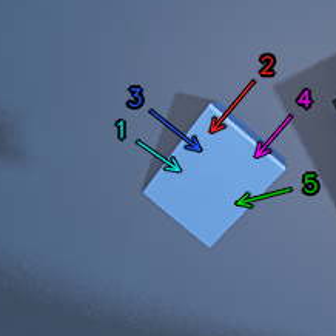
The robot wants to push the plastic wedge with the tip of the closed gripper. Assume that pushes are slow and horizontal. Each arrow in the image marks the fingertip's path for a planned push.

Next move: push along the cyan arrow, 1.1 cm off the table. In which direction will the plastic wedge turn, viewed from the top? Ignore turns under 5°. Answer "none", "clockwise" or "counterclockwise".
counterclockwise
